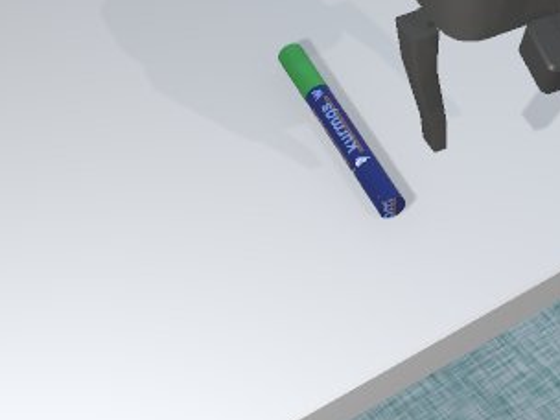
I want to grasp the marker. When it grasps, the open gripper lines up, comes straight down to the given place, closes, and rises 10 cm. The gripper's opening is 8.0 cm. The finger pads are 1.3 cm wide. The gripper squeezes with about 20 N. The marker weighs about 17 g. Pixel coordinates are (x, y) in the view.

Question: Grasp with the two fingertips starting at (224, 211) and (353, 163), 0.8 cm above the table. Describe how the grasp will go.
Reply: A finger hits the marker on the way in.
